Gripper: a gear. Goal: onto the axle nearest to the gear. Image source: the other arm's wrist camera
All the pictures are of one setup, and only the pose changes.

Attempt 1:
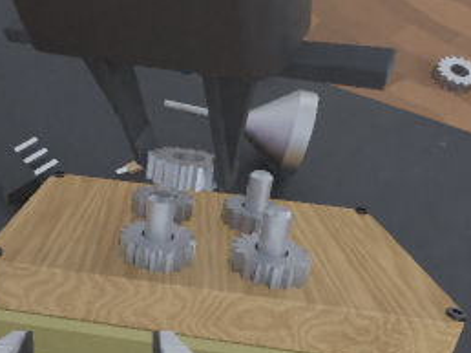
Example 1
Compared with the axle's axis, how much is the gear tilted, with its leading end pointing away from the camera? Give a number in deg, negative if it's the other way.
-2.5
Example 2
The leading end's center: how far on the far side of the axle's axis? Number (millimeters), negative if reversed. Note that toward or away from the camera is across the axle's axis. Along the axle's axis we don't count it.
3.8
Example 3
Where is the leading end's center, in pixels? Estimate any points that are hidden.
(184, 178)

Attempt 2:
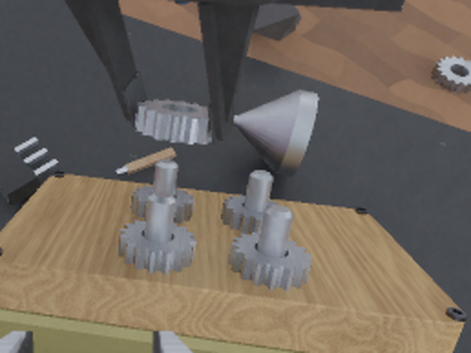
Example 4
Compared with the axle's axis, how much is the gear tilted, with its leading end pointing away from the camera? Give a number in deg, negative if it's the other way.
0.6
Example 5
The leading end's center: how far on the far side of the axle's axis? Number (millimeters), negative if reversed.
-0.9
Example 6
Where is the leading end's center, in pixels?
(176, 132)

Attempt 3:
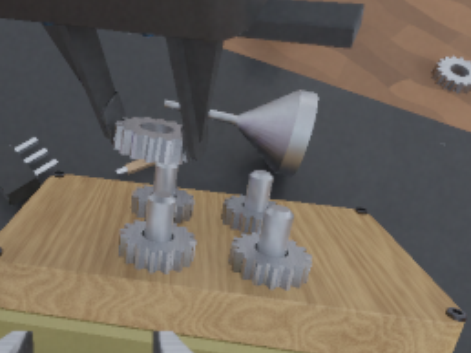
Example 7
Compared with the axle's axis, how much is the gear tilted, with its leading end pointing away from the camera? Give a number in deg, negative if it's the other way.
1.8
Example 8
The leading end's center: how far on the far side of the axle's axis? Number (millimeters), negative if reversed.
1.6
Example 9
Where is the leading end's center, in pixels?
(153, 150)

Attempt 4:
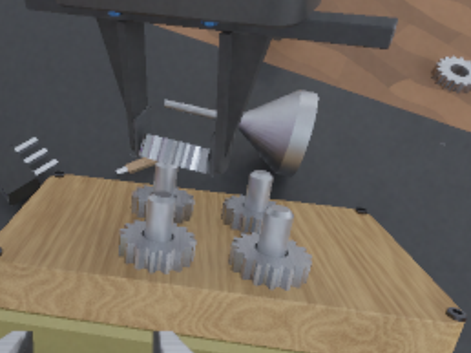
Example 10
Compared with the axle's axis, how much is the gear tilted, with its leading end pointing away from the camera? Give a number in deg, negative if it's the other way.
-15.5
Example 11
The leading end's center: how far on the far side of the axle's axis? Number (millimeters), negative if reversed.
8.4
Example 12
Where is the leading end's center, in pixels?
(176, 165)

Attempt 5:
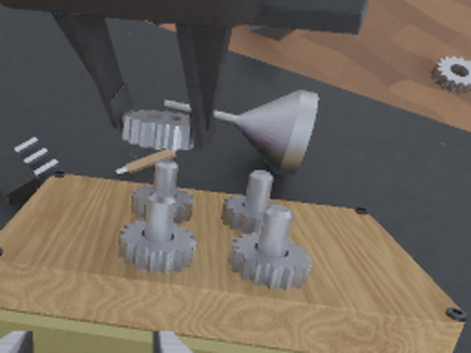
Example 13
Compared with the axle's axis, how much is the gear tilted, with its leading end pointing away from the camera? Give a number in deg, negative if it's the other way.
-1.2
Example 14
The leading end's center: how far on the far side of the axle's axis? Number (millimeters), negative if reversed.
5.9
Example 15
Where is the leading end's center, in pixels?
(161, 140)
